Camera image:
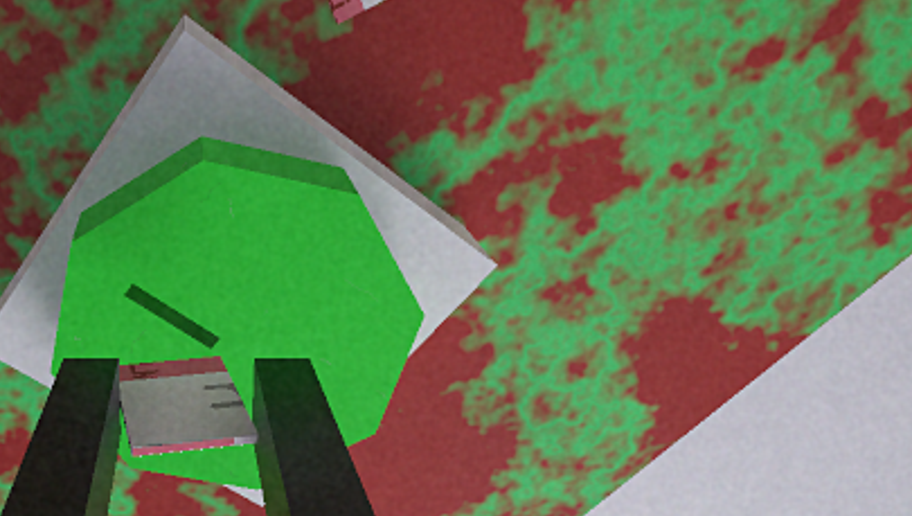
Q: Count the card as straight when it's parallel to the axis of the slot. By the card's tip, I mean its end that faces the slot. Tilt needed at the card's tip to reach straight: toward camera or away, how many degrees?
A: Toward, 3°

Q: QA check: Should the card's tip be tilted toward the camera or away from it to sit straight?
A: The tip should be tilted 3° toward the camera.

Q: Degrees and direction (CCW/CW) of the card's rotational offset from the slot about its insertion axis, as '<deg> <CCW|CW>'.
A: 35 CCW

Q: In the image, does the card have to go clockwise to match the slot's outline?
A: Yes.

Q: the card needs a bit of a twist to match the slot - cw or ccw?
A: cw

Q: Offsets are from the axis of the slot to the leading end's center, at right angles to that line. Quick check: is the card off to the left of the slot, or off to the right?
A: It's off to the left.

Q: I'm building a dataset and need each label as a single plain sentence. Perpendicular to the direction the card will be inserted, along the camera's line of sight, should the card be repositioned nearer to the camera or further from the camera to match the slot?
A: It should be repositioned nearer to the camera.

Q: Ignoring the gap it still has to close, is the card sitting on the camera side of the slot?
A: No

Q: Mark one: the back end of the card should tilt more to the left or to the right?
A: left
